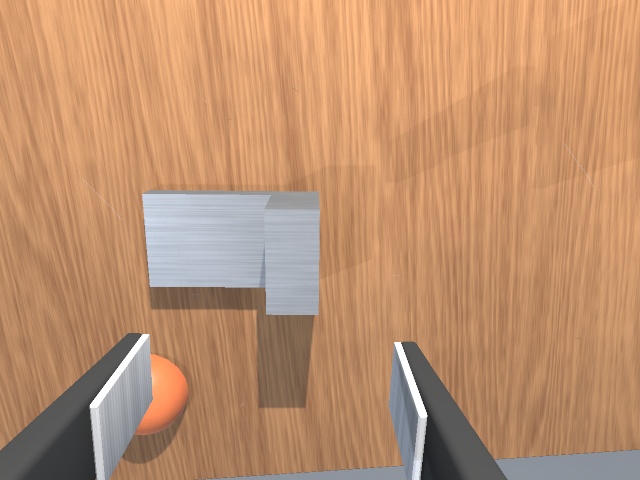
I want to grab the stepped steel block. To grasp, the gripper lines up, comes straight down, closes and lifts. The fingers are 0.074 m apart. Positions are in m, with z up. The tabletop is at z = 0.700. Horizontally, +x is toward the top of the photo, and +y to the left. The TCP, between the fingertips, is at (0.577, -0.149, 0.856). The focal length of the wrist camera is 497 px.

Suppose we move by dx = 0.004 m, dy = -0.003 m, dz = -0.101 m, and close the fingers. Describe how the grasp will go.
The fingers miss it, and close on air.
